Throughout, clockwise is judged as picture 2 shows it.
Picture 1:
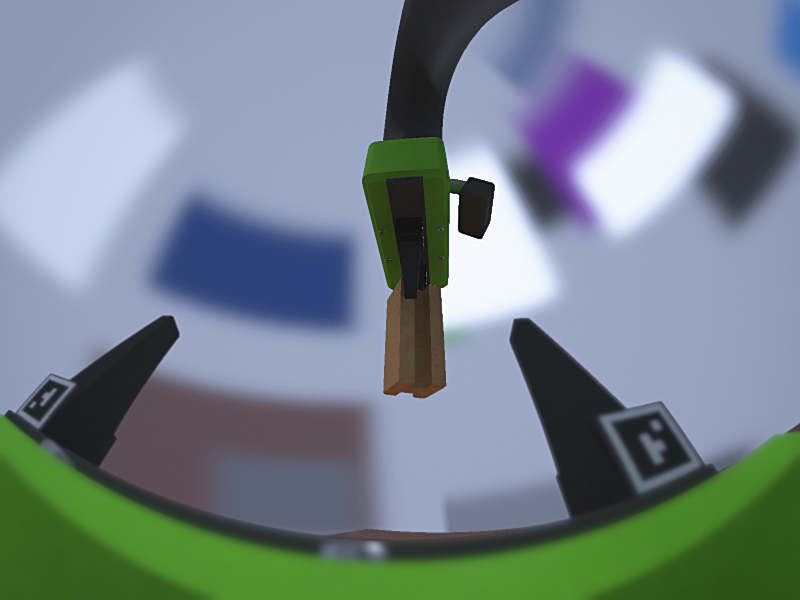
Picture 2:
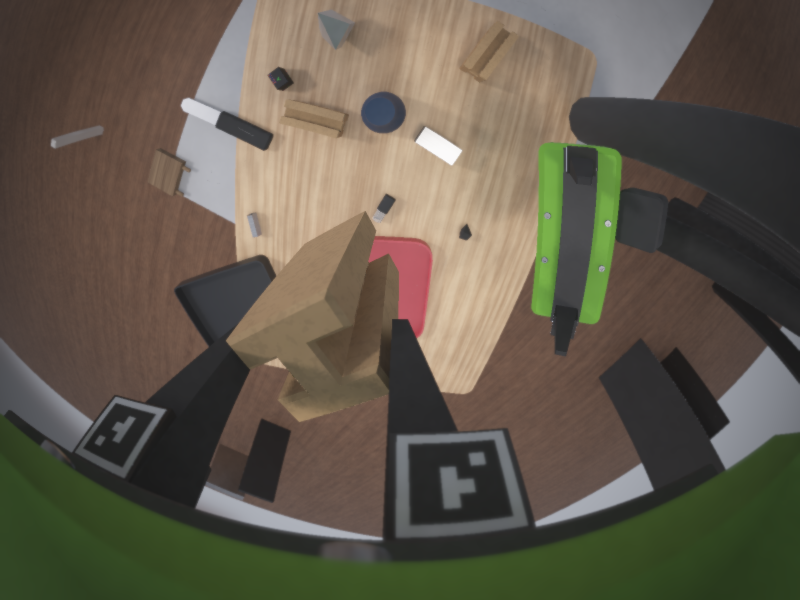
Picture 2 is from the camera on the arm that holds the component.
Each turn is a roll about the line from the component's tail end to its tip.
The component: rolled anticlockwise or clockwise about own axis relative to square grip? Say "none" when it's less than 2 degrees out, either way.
anticlockwise
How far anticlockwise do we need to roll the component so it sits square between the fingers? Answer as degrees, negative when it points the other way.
-26.5
